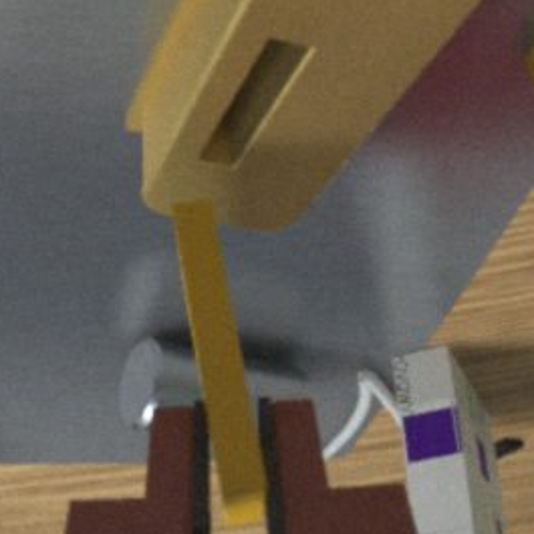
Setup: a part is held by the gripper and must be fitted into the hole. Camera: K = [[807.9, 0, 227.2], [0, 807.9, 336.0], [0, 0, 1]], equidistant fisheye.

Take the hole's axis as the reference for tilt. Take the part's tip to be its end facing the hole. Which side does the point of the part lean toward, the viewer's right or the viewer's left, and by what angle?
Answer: The viewer's left, 7°
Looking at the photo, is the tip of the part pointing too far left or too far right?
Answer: It's pointing too far left.
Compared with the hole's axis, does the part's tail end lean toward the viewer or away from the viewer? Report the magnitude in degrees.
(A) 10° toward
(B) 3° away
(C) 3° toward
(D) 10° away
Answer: B
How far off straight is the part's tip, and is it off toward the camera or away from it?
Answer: 3°, toward the camera
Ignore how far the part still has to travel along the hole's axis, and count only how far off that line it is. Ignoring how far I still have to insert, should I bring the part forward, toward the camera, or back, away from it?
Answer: I should bring it forward.
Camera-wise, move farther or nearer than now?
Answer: Nearer
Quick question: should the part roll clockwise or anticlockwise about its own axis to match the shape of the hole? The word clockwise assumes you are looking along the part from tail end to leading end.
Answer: Clockwise
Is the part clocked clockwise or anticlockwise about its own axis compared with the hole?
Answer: Anticlockwise
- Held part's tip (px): (195, 245)
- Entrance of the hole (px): (249, 109)
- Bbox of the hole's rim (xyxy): [197, 38, 311, 168]
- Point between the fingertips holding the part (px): (233, 420)
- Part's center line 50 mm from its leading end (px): (243, 505)
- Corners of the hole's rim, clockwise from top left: (269, 38), (311, 49), (233, 168), (197, 161)
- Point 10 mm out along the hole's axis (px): (253, 156)
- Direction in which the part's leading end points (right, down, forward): [-0.17, -0.91, 0.37]
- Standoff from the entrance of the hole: 10 mm
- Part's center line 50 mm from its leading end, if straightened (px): (205, 507)
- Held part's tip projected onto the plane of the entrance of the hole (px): (194, 200)
